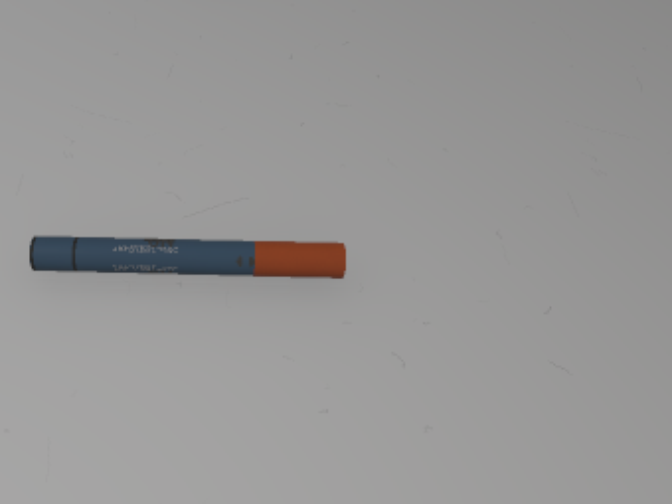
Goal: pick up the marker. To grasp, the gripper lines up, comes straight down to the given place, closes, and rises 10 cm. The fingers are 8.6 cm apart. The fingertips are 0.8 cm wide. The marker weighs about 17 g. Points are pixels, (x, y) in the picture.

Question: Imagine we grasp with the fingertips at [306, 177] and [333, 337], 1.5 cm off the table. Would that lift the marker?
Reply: No.
